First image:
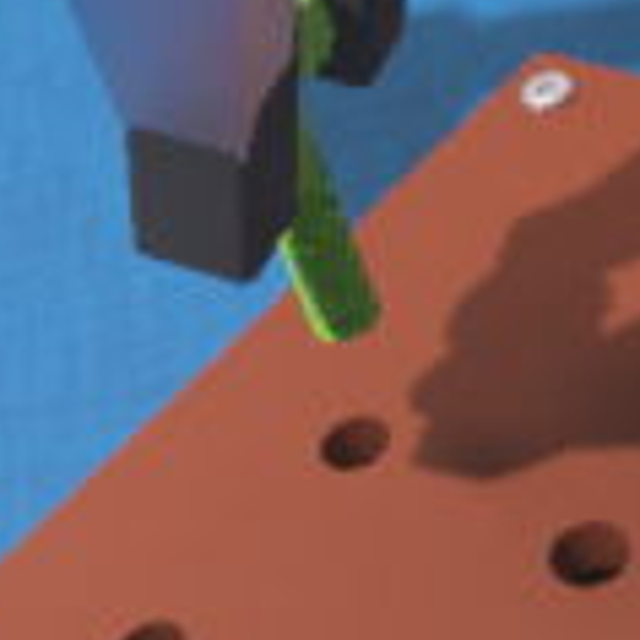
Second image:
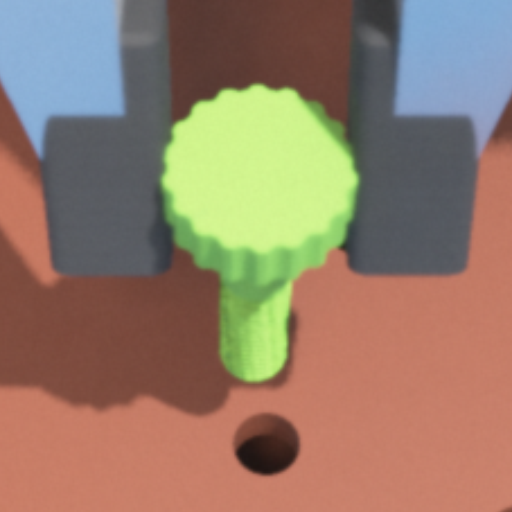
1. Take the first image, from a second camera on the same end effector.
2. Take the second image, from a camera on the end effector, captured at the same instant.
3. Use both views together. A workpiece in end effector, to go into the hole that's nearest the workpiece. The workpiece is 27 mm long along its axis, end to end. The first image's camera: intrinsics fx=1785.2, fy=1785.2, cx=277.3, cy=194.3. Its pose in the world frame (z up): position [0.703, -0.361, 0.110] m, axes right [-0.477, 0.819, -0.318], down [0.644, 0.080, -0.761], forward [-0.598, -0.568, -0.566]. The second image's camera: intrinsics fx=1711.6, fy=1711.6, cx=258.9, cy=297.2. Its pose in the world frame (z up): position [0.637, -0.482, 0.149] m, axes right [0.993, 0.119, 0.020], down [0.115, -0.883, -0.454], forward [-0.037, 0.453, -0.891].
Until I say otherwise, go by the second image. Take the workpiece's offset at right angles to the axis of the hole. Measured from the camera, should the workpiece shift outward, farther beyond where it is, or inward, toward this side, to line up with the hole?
Inward

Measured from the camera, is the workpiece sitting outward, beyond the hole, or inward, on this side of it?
Outward

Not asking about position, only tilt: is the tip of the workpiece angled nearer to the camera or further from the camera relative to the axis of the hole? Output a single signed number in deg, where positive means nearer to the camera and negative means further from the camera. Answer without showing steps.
0

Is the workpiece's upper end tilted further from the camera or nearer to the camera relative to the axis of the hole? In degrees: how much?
0 deg
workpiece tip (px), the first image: (348, 319)
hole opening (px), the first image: (354, 442)
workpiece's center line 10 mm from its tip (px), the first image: (304, 211)
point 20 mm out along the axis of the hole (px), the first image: (267, 239)
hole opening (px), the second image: (266, 444)
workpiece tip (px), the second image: (252, 352)
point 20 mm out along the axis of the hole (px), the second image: (273, 336)
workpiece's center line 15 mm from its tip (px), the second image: (256, 257)
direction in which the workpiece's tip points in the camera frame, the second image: [-0.02, 0.46, 0.89]
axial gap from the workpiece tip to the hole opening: 11.5 mm
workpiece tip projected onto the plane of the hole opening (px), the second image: (250, 412)
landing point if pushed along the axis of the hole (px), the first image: (394, 432)
